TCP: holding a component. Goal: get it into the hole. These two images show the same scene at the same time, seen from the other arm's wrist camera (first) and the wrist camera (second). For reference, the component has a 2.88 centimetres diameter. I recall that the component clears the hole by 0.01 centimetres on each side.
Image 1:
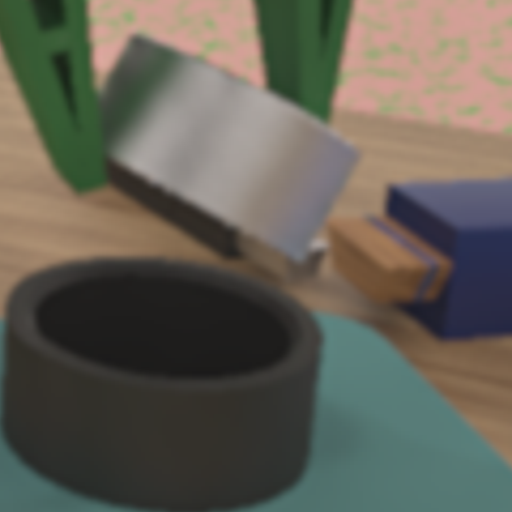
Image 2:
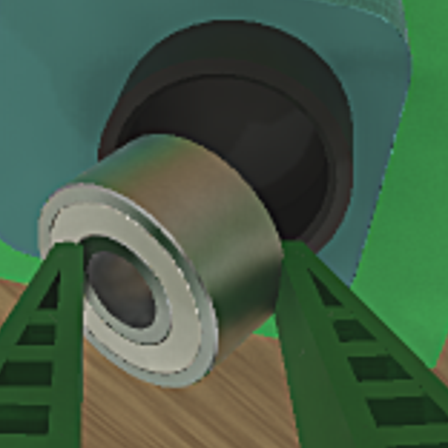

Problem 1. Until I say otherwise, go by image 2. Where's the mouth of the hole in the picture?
x=223, y=177

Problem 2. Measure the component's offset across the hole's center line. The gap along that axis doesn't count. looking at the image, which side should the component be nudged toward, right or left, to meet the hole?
right

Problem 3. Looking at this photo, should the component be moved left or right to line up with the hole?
It should be moved right.

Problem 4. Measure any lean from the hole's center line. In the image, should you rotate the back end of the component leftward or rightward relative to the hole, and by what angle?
Rightward, 29°

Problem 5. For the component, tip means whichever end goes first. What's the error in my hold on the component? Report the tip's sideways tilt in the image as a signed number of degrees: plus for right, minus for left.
29°

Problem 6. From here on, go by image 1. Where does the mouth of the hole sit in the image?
x=161, y=315

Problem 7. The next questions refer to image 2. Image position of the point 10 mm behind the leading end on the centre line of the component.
x=141, y=275

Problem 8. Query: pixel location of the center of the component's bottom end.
x=192, y=235

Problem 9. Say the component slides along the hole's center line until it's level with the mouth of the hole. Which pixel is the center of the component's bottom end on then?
x=206, y=183

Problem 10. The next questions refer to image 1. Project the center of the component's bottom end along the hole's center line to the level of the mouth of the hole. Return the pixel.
x=175, y=309

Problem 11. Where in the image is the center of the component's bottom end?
x=185, y=198

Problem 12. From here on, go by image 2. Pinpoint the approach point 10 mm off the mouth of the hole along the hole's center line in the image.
x=214, y=214

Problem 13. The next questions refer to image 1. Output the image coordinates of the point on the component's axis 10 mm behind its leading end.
x=228, y=120

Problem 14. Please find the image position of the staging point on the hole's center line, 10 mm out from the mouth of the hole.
x=168, y=234

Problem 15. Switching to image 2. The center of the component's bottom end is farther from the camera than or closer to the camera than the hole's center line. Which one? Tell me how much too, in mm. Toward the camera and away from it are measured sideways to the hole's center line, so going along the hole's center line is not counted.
1.6 mm farther

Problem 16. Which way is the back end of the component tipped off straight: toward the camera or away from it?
The back end is tipped away from the camera.

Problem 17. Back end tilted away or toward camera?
away

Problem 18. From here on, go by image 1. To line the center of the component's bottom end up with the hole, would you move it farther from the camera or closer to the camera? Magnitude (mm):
2.1 mm closer

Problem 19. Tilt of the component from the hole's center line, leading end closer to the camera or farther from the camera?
Closer

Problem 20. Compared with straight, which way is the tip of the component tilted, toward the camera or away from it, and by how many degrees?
Toward the camera, 20°
